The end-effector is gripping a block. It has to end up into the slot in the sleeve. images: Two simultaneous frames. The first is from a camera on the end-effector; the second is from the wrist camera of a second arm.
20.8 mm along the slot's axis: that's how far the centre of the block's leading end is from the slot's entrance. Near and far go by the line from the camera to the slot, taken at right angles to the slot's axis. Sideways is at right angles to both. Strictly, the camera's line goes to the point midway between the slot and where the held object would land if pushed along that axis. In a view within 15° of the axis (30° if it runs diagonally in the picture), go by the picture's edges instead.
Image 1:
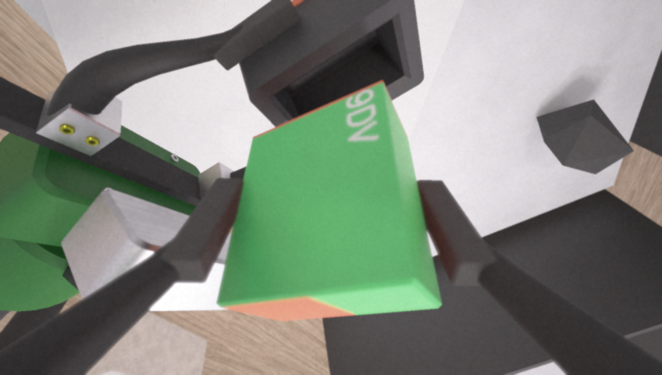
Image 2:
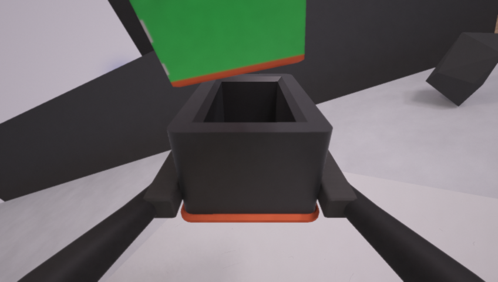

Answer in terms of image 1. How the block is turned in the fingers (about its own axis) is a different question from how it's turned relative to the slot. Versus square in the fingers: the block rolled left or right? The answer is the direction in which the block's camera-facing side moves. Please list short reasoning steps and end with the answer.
Across its leading end, its midline runs from [277, 155] to [393, 110]
Square in the fingers, that would run from [264, 134] to [395, 135]
So it's rolled about 29° left
So: left
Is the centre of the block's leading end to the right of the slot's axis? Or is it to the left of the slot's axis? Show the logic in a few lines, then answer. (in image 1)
Leading end at [330, 135], slot at [345, 88]
Gap along the axis ≈ 20.8 mm
Pushed straight in, it lands at [312, 97]
Its miss has a component of 33.4 px left
Scale that way ≈ 2.58 px/mm
Offset = 33.4 / 2.58 = 12.9 mm
So: left
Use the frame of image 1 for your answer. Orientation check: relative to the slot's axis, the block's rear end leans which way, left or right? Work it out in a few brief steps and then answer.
Leading end at [330, 135]
50 mm back along its center line: [328, 279]
If it were straight, that would be at [393, 269]
The difference has a component of 58.3 px left
At about 3.83 px/mm, that's 58.3 / 3.83 = 15.2 mm
Its rear end leans asin(15.2 / 50) = 18° that way, so its leading end points right
So: left
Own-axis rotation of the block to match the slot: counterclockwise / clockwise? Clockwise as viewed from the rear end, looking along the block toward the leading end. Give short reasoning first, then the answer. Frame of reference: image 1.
Across its leading end, its midline runs from [277, 155] to [393, 110]
Matched to the slot, that would run from [274, 152] to [395, 114]
So it's rolled about 5° counterclockwise
So: clockwise
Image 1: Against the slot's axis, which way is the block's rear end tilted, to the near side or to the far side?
near side
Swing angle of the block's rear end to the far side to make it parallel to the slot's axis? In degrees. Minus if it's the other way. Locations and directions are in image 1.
9
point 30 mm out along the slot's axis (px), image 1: [376, 142]
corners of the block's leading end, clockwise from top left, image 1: [256, 135], [380, 81], [404, 134], [295, 171]
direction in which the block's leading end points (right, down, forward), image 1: [0.01, -0.83, 0.55]
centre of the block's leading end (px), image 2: [232, 32]
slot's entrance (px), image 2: [249, 92]
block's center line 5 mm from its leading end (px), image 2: [228, 11]
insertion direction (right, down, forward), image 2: [0.00, 0.87, 0.50]
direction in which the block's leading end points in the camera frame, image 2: [0.16, 0.66, 0.73]
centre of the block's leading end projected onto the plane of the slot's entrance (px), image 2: [235, 104]
